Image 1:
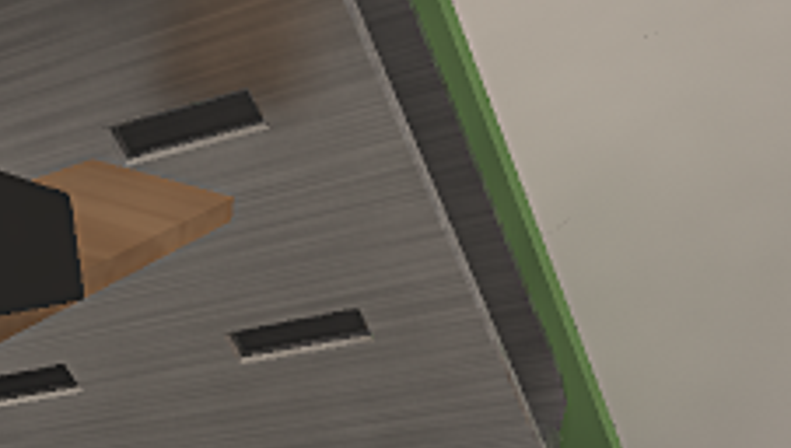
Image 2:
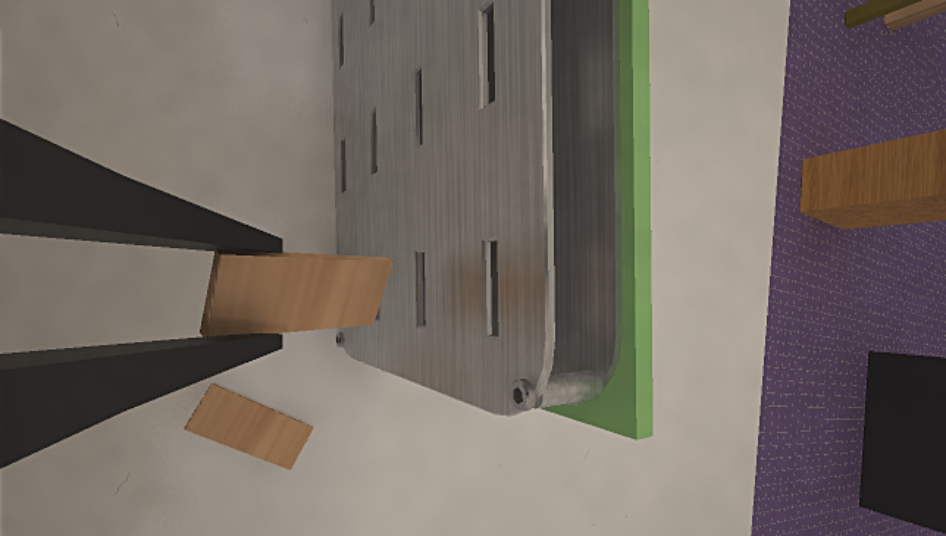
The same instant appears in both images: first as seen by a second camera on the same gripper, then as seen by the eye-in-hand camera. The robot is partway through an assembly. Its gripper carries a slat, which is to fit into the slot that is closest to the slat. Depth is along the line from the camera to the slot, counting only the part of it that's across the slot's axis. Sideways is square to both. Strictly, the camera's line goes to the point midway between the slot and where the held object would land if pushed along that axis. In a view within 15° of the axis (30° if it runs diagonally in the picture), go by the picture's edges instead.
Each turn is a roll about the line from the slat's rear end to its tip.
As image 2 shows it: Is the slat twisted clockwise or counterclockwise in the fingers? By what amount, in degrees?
26° clockwise
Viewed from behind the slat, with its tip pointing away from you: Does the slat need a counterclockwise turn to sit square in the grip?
Yes
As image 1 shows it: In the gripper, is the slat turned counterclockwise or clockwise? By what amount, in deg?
26° clockwise
